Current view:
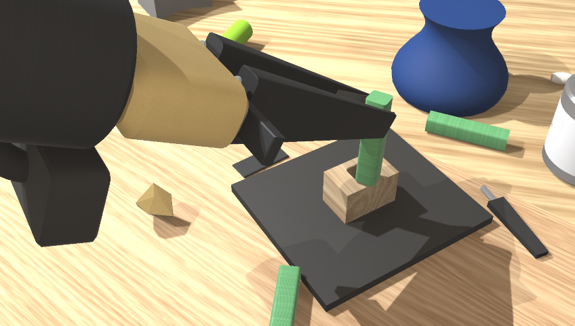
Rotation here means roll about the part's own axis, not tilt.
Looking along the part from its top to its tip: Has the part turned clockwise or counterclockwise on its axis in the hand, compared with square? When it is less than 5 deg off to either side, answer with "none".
counterclockwise
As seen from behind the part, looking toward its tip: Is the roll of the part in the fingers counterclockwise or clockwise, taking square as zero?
counterclockwise
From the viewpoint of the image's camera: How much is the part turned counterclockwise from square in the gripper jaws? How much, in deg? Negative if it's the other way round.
29
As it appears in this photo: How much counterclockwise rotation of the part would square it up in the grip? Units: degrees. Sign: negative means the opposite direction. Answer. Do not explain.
-29
